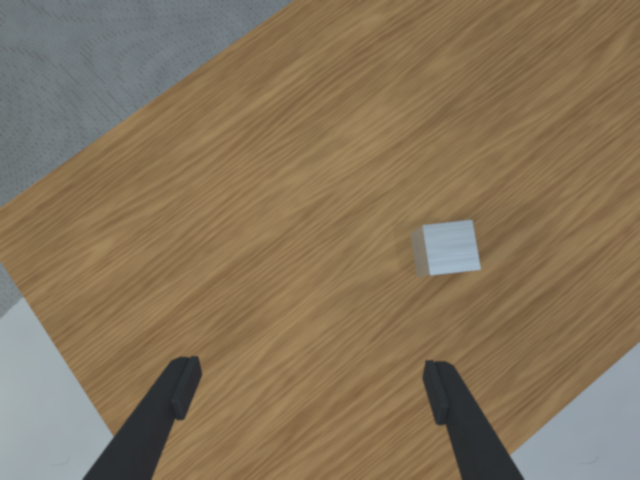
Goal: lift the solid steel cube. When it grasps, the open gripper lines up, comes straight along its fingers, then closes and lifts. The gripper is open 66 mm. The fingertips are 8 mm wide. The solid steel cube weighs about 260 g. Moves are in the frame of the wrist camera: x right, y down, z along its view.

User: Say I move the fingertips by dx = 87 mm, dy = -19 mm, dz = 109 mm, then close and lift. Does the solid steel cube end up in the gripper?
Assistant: No.

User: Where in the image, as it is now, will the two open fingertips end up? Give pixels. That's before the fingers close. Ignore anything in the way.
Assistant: (403, 270) and (511, 271)

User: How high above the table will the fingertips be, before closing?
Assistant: 38 mm

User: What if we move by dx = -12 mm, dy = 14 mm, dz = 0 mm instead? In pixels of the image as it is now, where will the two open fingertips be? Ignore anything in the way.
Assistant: (162, 411) and (384, 415)

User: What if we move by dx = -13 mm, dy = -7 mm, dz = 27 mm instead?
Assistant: (191, 319) and (366, 321)
